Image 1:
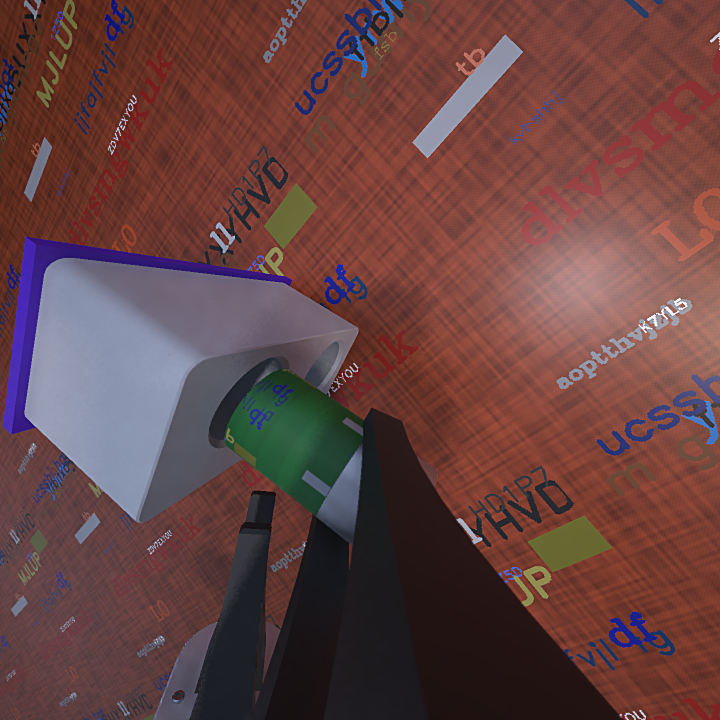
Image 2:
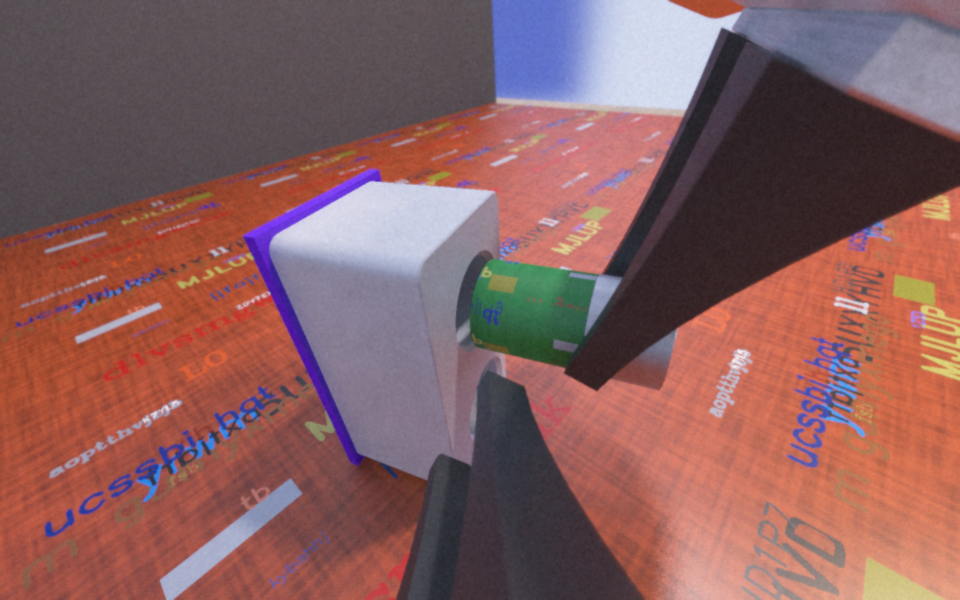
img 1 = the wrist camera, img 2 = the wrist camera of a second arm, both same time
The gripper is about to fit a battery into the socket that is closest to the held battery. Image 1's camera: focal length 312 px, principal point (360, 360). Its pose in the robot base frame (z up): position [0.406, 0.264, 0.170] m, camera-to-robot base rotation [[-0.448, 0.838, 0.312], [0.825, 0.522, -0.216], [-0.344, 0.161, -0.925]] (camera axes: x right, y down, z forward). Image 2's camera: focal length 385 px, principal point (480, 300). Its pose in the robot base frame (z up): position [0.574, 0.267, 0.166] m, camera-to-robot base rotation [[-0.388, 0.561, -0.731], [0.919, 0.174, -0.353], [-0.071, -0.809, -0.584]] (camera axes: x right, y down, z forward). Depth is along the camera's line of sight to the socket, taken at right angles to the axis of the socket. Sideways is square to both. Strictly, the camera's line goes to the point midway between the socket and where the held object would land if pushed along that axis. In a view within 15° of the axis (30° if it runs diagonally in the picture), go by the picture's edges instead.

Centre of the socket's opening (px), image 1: (253, 402)
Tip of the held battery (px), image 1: (261, 407)
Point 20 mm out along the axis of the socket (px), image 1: (297, 434)
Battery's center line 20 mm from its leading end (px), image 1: (306, 440)
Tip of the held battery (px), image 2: (487, 303)
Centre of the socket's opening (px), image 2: (478, 301)
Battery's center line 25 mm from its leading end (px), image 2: (554, 316)
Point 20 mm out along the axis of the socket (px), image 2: (530, 311)
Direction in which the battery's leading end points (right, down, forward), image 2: [-0.92, -0.17, 0.35]
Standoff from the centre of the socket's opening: 3.5 mm
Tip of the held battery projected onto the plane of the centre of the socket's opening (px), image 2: (478, 301)
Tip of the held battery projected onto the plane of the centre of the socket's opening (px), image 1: (253, 402)
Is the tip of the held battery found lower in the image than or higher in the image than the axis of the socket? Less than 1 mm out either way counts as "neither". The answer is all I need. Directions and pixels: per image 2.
neither
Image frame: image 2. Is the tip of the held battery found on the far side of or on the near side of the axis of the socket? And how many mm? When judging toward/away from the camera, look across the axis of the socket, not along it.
0.0 mm
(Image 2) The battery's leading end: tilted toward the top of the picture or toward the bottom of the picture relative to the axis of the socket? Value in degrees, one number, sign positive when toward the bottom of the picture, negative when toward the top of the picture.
0
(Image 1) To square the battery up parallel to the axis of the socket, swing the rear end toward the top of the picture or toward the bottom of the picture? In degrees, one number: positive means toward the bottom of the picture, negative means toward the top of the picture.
0
